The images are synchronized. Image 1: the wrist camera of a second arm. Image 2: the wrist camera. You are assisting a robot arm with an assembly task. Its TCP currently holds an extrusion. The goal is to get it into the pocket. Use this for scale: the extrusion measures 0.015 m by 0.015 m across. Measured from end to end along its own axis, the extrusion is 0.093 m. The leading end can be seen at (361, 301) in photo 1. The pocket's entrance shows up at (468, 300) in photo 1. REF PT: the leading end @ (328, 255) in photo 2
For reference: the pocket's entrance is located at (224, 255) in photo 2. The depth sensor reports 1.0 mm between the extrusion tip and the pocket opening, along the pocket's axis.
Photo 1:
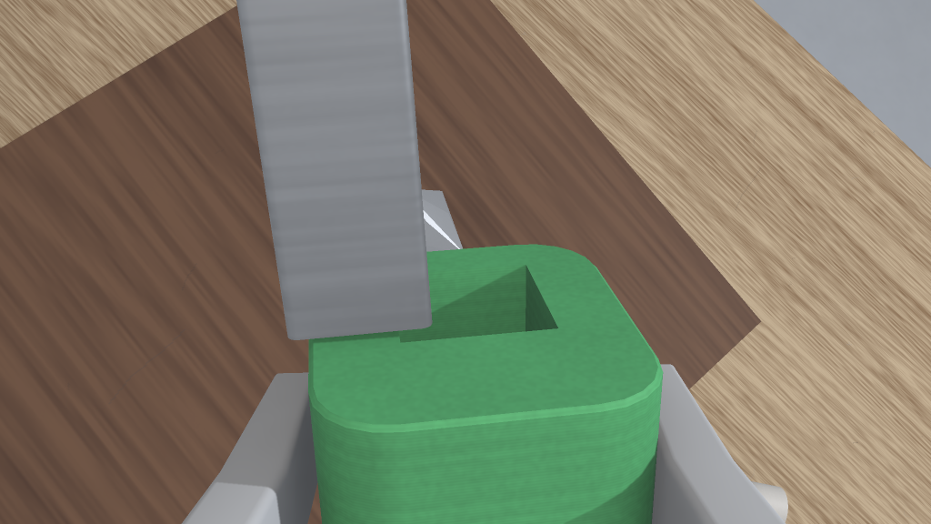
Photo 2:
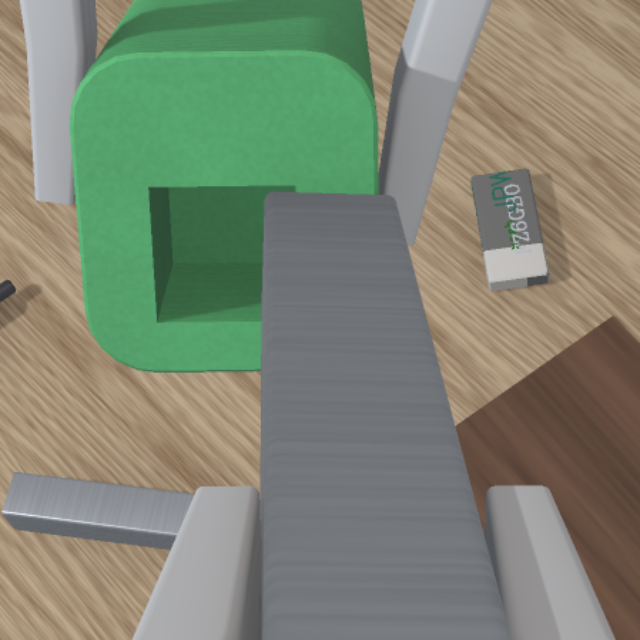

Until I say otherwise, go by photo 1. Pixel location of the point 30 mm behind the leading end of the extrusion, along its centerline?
(329, 25)
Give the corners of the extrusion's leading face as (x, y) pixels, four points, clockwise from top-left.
(297, 279), (425, 267), (432, 327), (286, 341)
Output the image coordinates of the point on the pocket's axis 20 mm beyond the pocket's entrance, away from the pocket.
(464, 127)
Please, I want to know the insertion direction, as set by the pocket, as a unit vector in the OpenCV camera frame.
[0.02, 0.91, 0.41]
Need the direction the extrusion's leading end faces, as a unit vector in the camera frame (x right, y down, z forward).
[0.06, 0.91, 0.41]
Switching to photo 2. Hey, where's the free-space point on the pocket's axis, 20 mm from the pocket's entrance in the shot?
(212, 321)
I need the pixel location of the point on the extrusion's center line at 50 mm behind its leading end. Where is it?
(351, 460)
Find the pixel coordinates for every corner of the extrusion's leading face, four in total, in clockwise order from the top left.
(264, 191), (397, 195), (389, 317), (261, 313)
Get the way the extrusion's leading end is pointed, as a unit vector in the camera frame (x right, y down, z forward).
[-0.04, -0.38, 0.92]
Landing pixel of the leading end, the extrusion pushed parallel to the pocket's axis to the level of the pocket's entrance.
(328, 252)
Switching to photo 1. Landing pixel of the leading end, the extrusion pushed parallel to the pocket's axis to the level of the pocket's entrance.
(361, 310)
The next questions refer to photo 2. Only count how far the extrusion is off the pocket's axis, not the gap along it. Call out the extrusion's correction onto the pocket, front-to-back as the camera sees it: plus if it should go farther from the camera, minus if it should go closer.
+1 mm
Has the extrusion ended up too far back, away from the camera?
No
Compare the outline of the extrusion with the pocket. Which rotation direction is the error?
Clockwise
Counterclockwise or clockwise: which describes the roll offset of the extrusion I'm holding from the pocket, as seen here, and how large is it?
Clockwise, 3°.
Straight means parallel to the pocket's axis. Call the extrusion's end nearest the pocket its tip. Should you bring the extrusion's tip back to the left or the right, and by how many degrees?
The right, 2°
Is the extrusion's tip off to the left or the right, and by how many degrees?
The left, 2°
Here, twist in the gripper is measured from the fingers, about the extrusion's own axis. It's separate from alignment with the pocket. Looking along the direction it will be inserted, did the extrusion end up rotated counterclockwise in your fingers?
No
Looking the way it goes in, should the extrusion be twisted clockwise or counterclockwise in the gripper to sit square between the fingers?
It should be twisted counterclockwise in the gripper.
